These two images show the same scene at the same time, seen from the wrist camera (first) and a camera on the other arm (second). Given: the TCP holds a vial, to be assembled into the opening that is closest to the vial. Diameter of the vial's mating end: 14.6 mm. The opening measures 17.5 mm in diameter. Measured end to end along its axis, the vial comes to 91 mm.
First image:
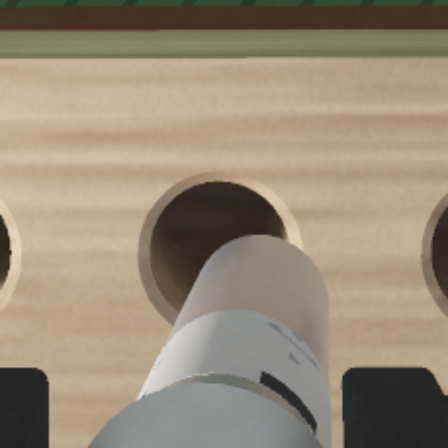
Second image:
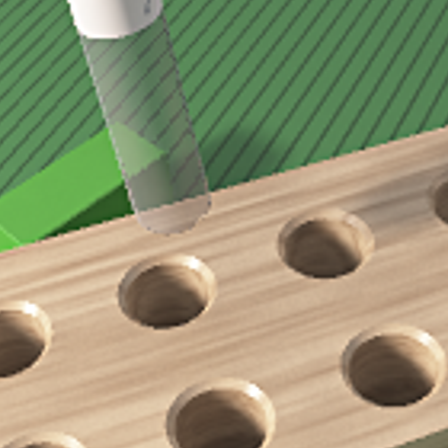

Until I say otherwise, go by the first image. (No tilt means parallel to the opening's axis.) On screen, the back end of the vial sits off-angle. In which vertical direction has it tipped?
Up
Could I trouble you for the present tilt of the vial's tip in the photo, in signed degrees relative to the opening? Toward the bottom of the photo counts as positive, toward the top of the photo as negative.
+3°
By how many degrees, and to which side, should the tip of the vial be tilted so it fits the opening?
5° to the left
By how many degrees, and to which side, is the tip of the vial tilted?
5° to the right
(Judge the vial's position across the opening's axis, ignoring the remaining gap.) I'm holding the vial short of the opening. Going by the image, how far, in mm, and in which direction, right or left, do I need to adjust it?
4 mm, left
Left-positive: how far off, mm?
-4 mm
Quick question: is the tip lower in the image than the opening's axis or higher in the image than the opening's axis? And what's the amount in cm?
0.0 cm
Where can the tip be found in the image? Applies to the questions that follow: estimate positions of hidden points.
(261, 303)
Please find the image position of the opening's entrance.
(220, 256)
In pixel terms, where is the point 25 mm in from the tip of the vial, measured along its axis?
(250, 353)
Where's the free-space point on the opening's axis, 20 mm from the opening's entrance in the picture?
(224, 295)
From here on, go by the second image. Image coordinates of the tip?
(174, 209)
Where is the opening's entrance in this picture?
(166, 290)
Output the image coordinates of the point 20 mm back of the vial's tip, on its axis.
(150, 128)
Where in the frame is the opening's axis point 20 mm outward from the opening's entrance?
(154, 221)
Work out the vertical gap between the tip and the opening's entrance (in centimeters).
2.2
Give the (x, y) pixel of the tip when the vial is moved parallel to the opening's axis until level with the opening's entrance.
(185, 286)
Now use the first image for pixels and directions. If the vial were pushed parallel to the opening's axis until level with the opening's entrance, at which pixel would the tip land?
(252, 259)
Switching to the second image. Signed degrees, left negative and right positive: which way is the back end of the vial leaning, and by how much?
-6°
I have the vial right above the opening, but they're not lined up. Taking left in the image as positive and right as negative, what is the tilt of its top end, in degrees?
6°
